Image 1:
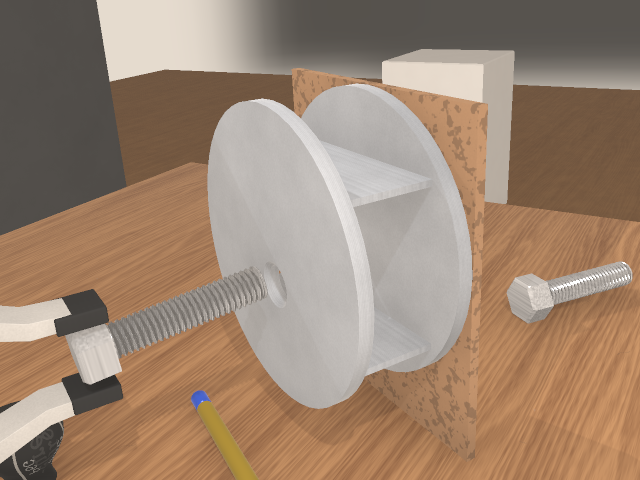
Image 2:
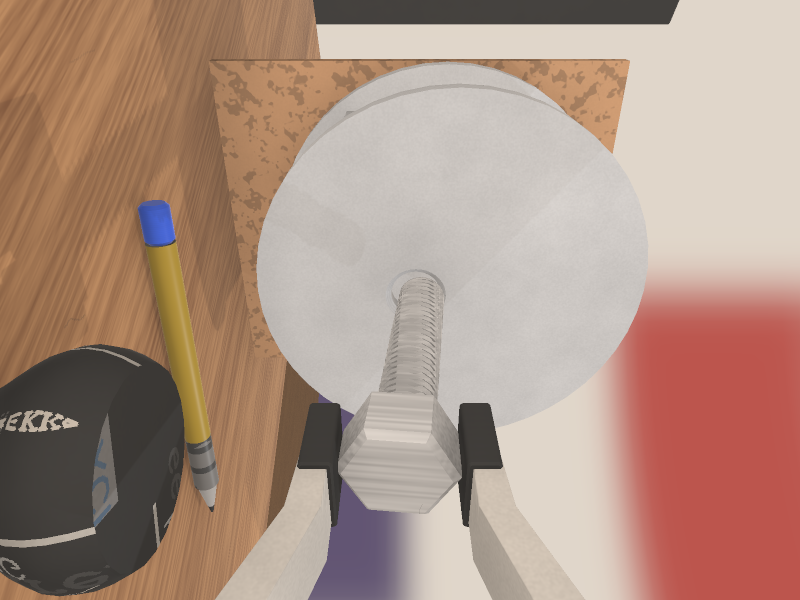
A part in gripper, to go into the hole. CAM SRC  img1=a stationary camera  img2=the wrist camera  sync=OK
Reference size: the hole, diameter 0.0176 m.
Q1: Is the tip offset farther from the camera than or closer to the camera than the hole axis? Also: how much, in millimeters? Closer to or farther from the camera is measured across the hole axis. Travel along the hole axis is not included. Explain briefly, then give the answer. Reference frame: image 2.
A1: Image 2: tip at [421, 296], hole at [415, 296]
Image 1: tip at [259, 282], hole at [275, 284]
Let g be the gap along the axis, d the offset away from image 2's camera, and s the offset to the right in image 2
s ≈ 2.1 mm
In image 2 it looks 0.2 mm out along the axis: 0.5 g + 0.87 d - 0.01 s = 0.2
In image 1 it looks 6.2 mm out along the axis: 0.92 g - 0.36 d - 0.16 s = 6.2
Solving: g = 5.9 mm, d = -3.1 mm
Answer: 3.1 mm closer

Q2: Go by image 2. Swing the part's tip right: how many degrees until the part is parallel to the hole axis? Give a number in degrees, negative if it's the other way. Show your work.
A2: Tip at [421, 296]
50 mm back along its center line: [409, 386]
If it were straight, that would be at [427, 388]
The difference has a component of 18.4 px left
At about 3.69 px/mm, that's 18.4 / 3.69 = 5.0 mm
Its back end leans asin(5.0 / 50) = 6° that way, so its tip points right
Answer: -6

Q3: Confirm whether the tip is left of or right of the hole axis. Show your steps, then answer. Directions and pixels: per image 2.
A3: Tip at [421, 296], hole at [415, 296]
Gap along the axis ≈ 5.9 mm
Pushed straight in, it lands at [421, 288]
Its miss has a component of 5.9 px right
Scale that way ≈ 2.8 px/mm
Offset = 5.9 / 2.8 = 2.1 mm
Answer: right

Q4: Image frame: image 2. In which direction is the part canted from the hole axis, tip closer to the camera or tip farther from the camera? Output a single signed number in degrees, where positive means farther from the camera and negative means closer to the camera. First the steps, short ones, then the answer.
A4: Tip at [421, 296]
50 mm back along its center line: [409, 386]
If it were straight, that would be at [427, 388]
The difference has a component of 2.4 px closer to the camera
At about 2.91 px/mm, that's 2.4 / 2.91 = 0.8 mm
Its back end leans asin(0.8 / 50) = 1° that way, so its tip points farther from the camera
Answer: 1
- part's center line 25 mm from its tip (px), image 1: [208, 302]
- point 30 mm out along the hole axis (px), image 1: [212, 303]
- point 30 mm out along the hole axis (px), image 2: [417, 343]
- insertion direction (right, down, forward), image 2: [0.00, -0.50, 0.86]
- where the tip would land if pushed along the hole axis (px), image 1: [271, 278]
